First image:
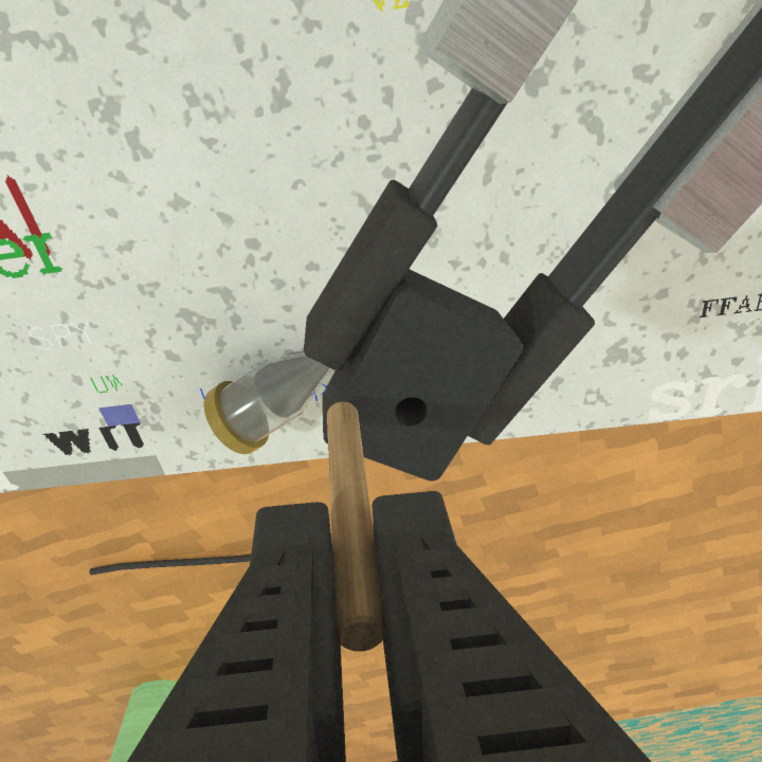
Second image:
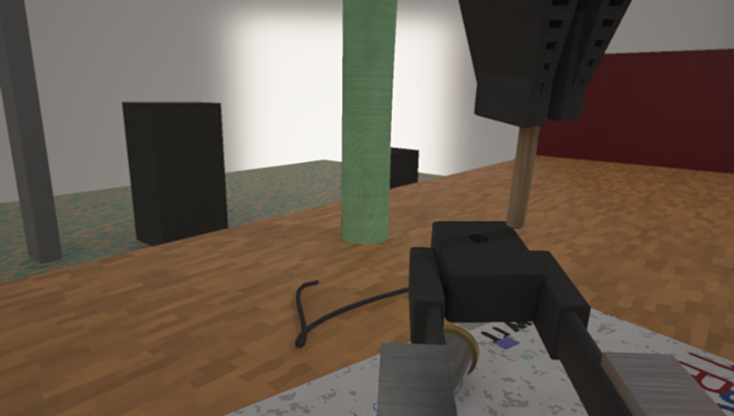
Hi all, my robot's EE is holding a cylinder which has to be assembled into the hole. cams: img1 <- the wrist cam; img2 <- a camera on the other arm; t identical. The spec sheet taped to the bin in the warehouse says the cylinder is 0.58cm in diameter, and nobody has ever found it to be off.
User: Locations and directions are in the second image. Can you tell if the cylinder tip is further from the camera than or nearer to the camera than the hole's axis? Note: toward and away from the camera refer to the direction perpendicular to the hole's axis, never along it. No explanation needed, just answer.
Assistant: further
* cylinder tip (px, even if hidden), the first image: [342, 414]
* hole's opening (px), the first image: [411, 411]
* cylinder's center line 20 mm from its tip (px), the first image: [347, 478]
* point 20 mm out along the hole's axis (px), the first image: [428, 473]
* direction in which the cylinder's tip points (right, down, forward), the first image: [-0.09, -0.46, 0.89]
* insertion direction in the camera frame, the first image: [-0.09, -0.46, 0.89]
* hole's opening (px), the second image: [479, 238]
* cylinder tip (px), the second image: [515, 225]
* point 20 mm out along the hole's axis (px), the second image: [486, 178]
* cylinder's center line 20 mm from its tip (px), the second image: [523, 166]
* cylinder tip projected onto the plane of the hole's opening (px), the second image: [514, 231]
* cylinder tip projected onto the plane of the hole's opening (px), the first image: [341, 408]
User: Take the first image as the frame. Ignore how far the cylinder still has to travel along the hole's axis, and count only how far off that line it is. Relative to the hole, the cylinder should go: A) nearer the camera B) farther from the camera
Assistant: B
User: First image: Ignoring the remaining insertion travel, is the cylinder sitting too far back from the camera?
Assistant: No.
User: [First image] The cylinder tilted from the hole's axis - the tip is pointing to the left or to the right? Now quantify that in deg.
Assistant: 0.0 degrees
